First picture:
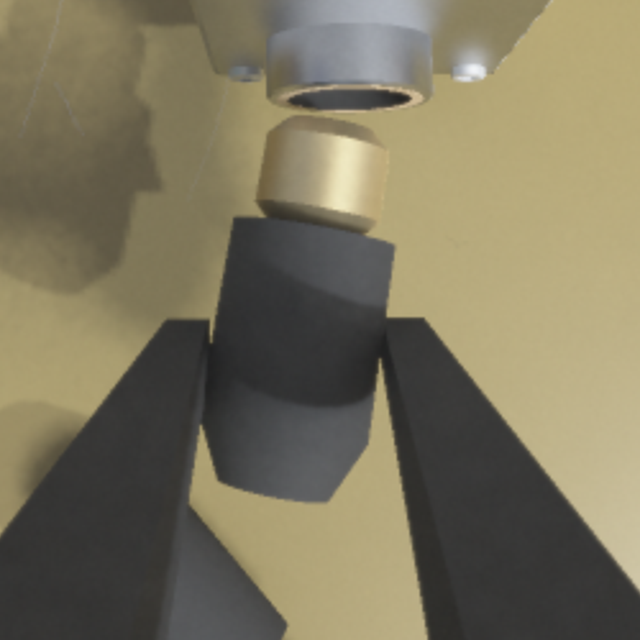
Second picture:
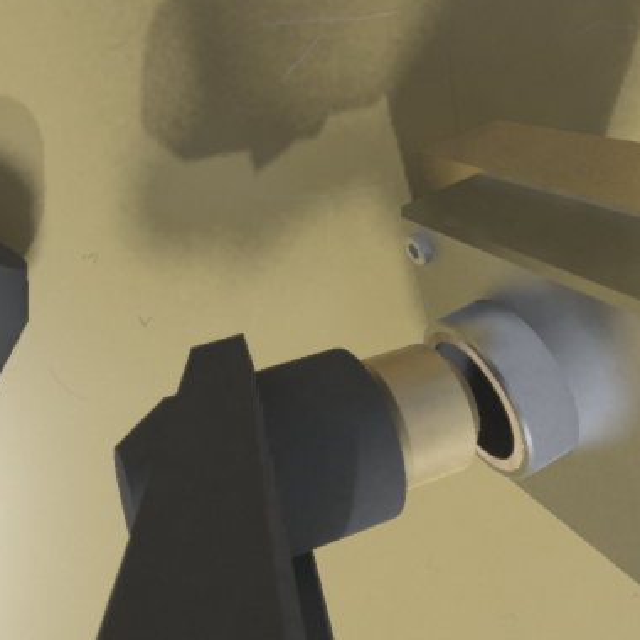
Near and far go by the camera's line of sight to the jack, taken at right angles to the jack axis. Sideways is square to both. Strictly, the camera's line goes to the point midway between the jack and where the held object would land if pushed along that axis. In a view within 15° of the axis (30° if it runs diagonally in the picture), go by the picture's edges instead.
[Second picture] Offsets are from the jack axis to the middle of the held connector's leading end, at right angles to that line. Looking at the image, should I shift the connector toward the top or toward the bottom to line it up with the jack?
Shift it toward the bottom of the image.
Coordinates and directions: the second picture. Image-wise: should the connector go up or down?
Down
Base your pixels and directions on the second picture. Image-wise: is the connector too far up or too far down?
Too far up
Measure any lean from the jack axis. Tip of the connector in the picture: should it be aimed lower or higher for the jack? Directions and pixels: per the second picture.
higher
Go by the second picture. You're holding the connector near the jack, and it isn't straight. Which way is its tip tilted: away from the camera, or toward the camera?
away
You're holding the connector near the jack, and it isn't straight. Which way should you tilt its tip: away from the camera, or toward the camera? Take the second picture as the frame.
toward
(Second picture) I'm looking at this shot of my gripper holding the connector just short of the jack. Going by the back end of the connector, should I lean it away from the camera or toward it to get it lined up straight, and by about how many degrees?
Away from the camera, 6°
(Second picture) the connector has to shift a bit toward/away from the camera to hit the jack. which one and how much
away, 2.8 mm
